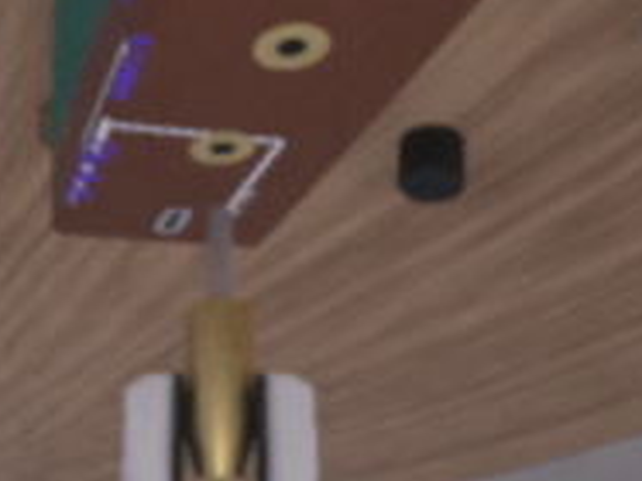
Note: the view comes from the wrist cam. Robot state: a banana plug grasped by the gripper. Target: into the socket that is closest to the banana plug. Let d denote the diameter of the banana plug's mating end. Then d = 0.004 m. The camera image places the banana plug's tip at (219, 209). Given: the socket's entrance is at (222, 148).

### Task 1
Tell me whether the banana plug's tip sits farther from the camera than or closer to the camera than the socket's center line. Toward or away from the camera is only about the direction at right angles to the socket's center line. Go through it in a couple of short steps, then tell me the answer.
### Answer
Leading end at (219, 209), socket at (222, 148)
Gap along the axis ≈ 7.3 mm
Pushed straight in, it lands at (215, 169)
Its miss has a component of 20.8 px farther from the camera
Scale that way ≈ 2.89 px/mm
Offset = 20.8 / 2.89 = 7.2 mm
Answer: Farther
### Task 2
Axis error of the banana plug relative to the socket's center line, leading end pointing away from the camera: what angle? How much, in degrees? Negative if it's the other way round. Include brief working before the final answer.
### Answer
If it were straight, the banana plug would be seen about 65° from end-on
It's seen about 59° from end-on
Its rear end leans 65 - 59 = 6° closer to the camera, so its leading end points farther from the camera
Answer: 6
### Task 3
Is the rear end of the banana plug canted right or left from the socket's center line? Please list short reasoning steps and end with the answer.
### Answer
Leading end at (219, 209)
30 mm back along its center line: (219, 385)
If it were straight, that would be at (237, 390)
The difference has a component of 16.5 px left
At about 6.87 px/mm, that's 16.5 / 6.87 = 2.4 mm
Its rear end leans asin(2.4 / 30) = 5° that way, so its leading end points right
Answer: Left
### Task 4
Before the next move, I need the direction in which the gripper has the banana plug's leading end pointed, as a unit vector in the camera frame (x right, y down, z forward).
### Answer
[0.00, -0.74, 0.67]
